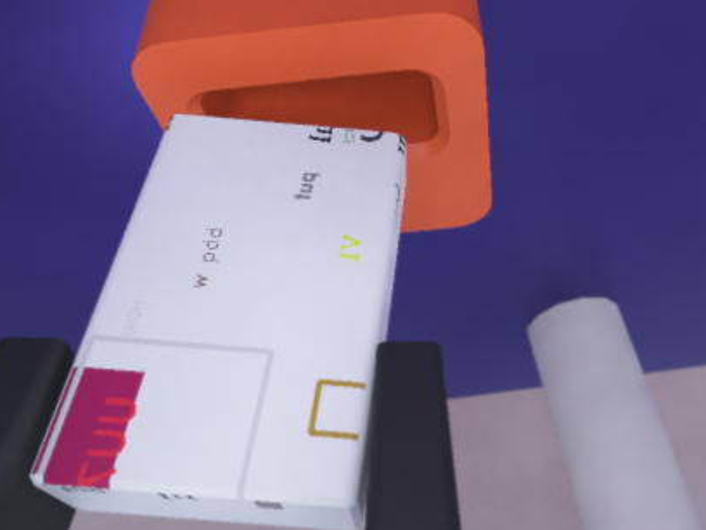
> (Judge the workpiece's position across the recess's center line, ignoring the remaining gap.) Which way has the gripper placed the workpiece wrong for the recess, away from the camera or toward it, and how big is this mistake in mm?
Toward the camera, 4 mm.

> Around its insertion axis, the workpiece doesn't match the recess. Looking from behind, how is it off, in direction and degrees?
Clockwise by 7.9°

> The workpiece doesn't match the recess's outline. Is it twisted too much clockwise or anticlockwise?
clockwise

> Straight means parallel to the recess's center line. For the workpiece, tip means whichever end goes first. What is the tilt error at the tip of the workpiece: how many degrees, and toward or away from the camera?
2.0° toward the camera

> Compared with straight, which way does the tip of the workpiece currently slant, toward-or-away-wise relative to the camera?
Toward the camera

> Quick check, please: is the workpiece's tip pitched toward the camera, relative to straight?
Yes

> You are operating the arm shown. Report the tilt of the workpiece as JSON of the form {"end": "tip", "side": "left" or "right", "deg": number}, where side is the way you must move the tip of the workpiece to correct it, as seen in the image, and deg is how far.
{"end": "tip", "side": "left", "deg": 7.4}

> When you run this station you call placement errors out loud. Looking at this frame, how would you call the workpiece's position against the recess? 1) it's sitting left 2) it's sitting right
1
